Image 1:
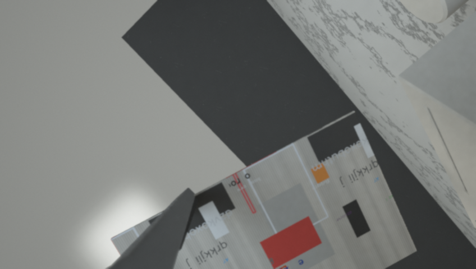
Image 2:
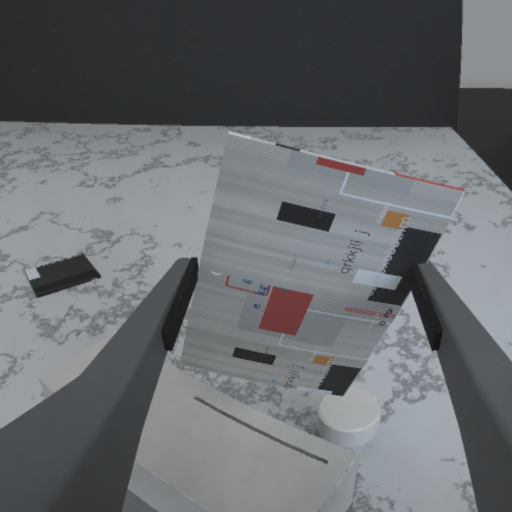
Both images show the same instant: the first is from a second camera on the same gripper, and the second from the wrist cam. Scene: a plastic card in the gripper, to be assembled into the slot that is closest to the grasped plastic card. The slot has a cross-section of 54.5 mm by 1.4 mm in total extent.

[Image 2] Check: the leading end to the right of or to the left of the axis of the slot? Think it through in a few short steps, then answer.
Leading end at [263, 382], slot at [255, 429]
Gap along the axis ≈ 19.3 mm
Pushed straight in, it lands at [265, 418]
Its miss has a component of 10.5 px right
Scale that way ≈ 2.95 px/mm
Offset = 10.5 / 2.95 = 3.6 mm
Final answer: Right
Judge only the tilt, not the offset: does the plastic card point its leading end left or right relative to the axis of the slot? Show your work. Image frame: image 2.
Leading end at [263, 382]
50 mm back along its center line: [306, 281]
If it were straight, that would be at [255, 254]
The difference has a component of 47.4 px right
At about 3.87 px/mm, that's 47.4 / 3.87 = 12.2 mm
Its tail end leans asin(12.2 / 50) = 14° that way, so its leading end points left
Final answer: Left
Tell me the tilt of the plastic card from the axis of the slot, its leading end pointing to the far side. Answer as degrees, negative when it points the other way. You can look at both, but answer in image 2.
13
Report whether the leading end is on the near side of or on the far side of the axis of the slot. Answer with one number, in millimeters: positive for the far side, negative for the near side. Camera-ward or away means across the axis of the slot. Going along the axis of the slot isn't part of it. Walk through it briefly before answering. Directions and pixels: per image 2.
Image 2: leading end at [263, 382], slot at [255, 429]
Image 1: leading end at [386, 183], slot at [449, 156]
Let g be the gap along the axis, d the offset away from image 2's camera, and s the offset to the right in image 2
s ≈ 3.6 mm
In image 2 it looks 15.5 mm out along the axis: 0.61 g + 0.79 d - 0.01 s = 15.5
In image 1 it looks 19.4 mm out along the axis: 0.98 g + 0.18 d - 0.08 s = 19.4
Solving: g = 19.2 mm, d = 4.8 mm
Final answer: 4.8
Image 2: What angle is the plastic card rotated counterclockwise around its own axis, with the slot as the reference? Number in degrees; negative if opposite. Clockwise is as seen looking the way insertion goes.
30
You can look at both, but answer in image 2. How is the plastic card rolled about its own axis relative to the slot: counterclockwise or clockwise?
Counterclockwise
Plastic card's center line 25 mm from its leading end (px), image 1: [320, 218]
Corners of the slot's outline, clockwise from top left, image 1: [425, 107], [429, 110], [467, 192], [464, 190]
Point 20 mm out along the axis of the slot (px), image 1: [396, 196]
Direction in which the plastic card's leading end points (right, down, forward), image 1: [0.89, -0.46, 0.05]
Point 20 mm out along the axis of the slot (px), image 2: [252, 392]
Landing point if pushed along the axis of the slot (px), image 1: [434, 145]
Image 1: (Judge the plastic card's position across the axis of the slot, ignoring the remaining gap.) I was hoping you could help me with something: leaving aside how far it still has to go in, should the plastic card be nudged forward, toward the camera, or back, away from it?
forward
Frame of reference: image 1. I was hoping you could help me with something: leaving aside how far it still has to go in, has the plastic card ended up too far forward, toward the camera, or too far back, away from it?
back
